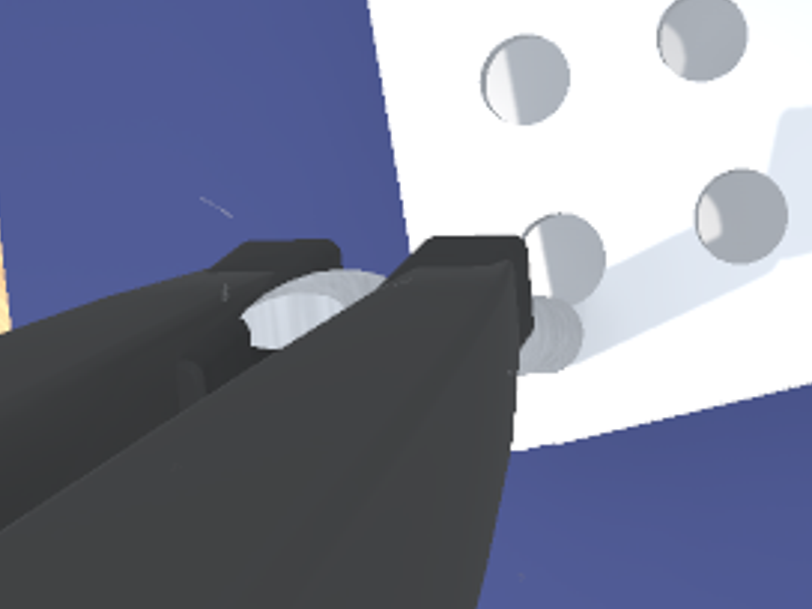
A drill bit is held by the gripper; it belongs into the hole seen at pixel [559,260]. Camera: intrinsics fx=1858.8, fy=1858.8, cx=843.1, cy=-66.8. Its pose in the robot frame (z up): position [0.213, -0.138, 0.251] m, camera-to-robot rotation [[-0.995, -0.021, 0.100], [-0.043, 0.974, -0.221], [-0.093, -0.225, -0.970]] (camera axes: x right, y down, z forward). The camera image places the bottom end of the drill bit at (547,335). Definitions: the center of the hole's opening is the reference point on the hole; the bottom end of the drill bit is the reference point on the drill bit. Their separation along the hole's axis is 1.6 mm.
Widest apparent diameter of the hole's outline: 97 px
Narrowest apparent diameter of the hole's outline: 91 px
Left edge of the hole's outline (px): (513,260)
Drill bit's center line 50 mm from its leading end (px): (400,327)
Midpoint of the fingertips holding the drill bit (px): (385,288)
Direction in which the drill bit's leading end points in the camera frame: [0.10, 0.22, 0.97]
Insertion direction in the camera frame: [0.09, 0.22, 0.97]
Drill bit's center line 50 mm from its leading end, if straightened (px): (403,327)
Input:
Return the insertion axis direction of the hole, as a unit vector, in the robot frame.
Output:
[0.00, 0.00, -1.00]
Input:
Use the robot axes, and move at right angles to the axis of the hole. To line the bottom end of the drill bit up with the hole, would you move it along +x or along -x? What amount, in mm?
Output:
0 mm
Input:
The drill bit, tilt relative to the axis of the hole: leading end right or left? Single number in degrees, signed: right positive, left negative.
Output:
0
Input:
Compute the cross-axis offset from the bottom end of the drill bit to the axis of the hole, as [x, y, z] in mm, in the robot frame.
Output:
[-0.3, -8.4, 0.0]
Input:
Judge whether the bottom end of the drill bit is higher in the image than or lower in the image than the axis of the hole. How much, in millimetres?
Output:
Lower, 8 mm
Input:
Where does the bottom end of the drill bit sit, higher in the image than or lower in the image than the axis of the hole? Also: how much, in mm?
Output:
Lower, 8 mm
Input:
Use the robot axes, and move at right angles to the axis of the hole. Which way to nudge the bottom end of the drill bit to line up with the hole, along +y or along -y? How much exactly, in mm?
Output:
-y, 8 mm
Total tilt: 0 degrees
